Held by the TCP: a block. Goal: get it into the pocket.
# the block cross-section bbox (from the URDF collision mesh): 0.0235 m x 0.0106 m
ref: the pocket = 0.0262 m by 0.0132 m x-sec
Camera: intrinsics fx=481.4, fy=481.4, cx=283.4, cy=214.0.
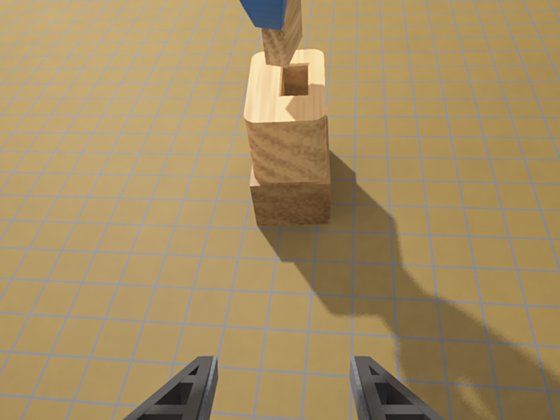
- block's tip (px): (284, 51)
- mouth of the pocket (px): (294, 78)
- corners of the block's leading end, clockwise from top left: (282, 35), (301, 37), (287, 67), (267, 64)
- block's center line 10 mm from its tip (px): (283, 32)
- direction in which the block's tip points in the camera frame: [0.07, 0.56, 0.83]
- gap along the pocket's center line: 16.1 mm
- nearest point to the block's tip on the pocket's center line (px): (292, 49)
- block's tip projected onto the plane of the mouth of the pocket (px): (287, 80)
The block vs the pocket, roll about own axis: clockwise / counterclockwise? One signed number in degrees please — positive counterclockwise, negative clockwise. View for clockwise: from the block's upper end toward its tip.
-16.4
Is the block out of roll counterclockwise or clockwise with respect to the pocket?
clockwise
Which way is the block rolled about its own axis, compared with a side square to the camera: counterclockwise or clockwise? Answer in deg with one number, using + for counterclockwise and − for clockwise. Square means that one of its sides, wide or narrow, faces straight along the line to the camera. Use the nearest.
-20.8
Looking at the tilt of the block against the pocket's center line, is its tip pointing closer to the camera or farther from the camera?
farther
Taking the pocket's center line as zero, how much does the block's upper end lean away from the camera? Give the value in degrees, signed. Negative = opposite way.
-6.8
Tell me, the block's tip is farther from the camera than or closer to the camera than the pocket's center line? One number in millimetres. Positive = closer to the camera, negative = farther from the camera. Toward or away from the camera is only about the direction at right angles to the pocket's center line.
1.0
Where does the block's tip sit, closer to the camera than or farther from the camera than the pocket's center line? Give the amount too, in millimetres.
closer, 1.0 mm
